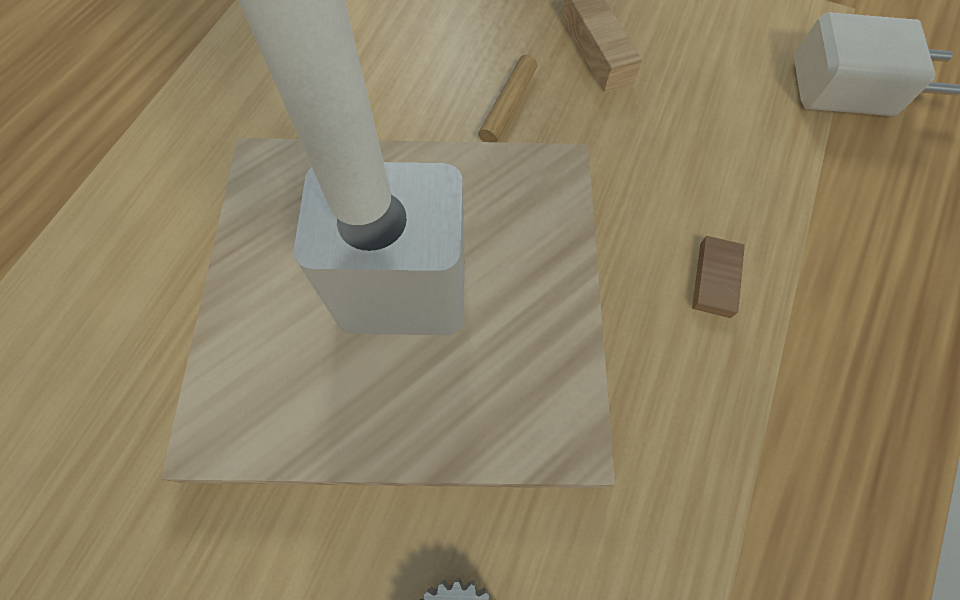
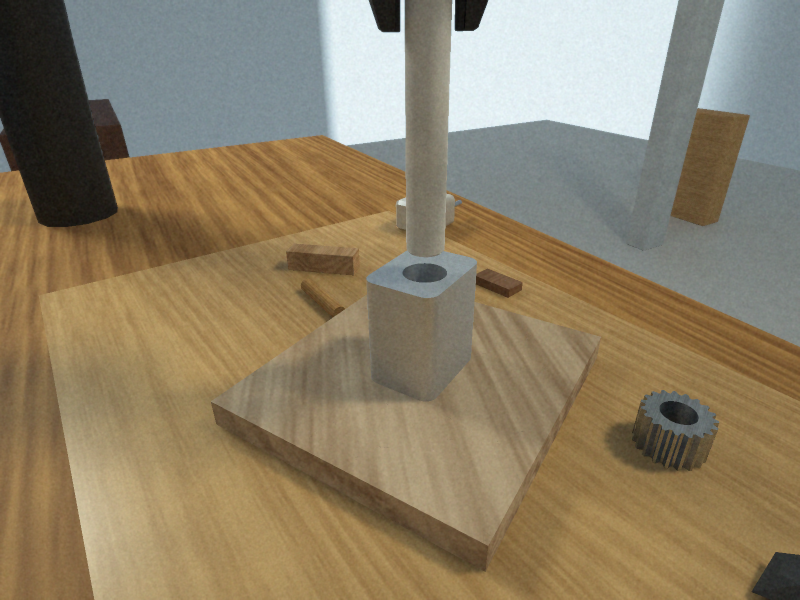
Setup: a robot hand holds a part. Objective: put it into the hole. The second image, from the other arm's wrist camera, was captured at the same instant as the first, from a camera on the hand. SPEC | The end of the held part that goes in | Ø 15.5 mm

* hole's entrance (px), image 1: (371, 219)
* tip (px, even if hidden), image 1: (360, 200)
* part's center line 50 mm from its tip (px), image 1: (304, 32)
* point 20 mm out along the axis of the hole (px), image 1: (357, 175)
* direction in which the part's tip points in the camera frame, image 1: [-0.01, 0.39, 0.92]
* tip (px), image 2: (425, 250)
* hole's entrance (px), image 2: (424, 272)
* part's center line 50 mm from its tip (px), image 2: (426, 121)
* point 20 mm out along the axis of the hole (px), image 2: (425, 227)
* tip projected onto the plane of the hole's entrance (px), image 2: (425, 273)
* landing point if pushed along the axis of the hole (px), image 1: (368, 222)
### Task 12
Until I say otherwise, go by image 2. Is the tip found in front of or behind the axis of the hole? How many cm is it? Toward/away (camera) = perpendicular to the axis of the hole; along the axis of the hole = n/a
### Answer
in front, 0.1 cm
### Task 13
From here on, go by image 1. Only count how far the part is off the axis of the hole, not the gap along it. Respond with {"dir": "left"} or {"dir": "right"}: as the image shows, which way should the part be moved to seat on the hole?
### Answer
{"dir": "right"}
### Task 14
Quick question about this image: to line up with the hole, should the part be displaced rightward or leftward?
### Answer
It should be displaced rightward.
